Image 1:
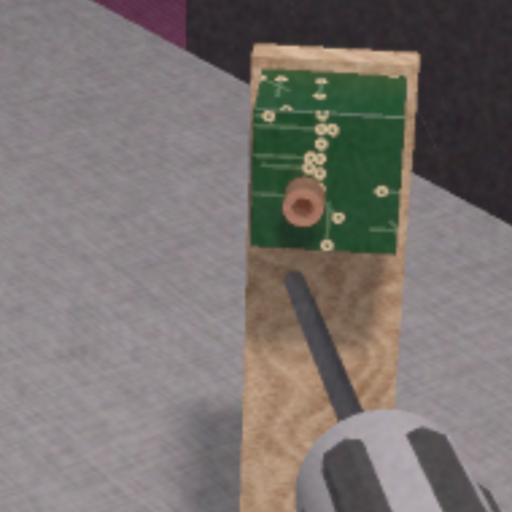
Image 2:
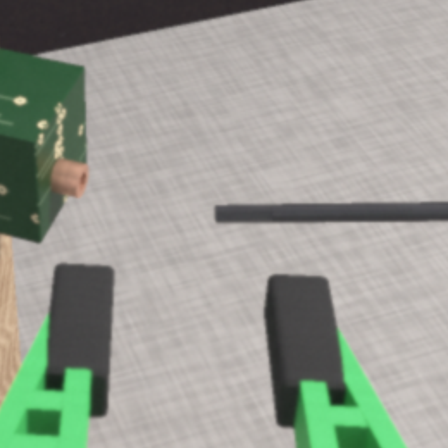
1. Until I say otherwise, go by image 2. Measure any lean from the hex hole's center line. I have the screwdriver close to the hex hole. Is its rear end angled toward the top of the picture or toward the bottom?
Top
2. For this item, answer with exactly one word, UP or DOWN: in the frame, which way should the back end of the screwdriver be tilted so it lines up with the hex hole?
DOWN
